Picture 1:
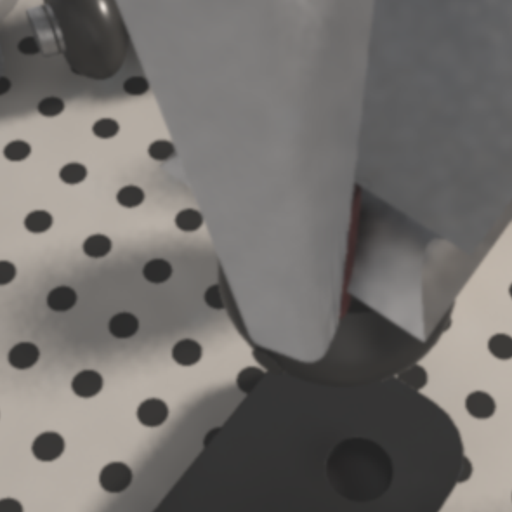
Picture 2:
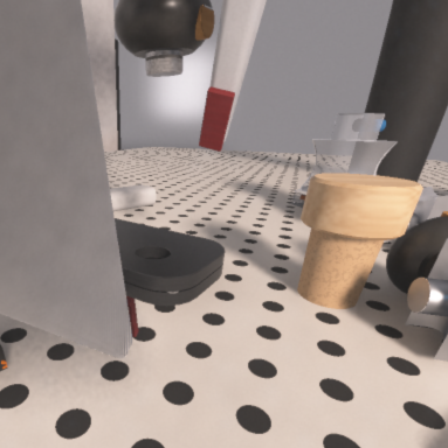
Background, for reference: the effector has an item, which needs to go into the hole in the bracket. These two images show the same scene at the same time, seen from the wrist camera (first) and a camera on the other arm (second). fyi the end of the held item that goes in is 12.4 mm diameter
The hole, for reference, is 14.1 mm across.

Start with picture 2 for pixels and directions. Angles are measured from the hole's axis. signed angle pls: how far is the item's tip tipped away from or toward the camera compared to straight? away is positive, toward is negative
+2°
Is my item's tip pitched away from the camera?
Yes.
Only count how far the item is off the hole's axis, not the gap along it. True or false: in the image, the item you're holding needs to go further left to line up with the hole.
True
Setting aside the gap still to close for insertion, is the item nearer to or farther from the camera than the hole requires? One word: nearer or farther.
farther
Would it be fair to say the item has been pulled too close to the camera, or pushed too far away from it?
pushed
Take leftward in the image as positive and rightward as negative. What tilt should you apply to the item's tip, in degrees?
4°
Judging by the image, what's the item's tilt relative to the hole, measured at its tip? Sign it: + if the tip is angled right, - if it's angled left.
4°
